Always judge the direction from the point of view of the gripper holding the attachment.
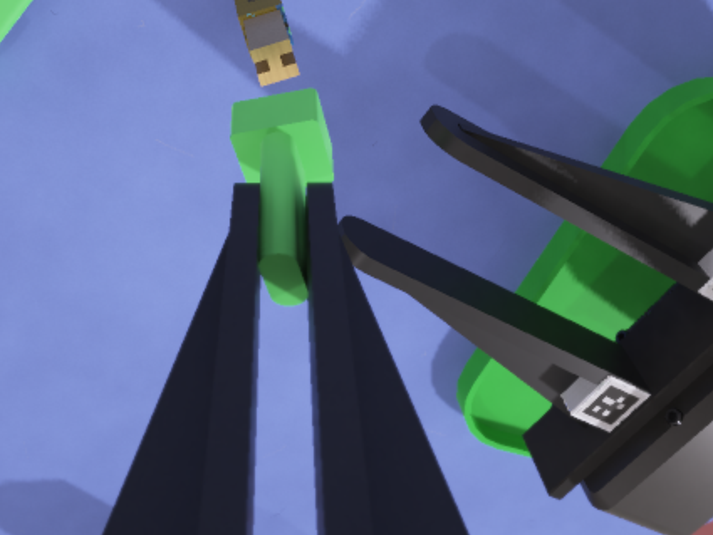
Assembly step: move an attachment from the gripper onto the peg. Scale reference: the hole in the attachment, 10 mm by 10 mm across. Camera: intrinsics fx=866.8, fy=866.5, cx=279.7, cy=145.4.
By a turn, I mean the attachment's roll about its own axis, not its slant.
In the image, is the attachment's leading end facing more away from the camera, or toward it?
away
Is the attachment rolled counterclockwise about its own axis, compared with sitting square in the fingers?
yes
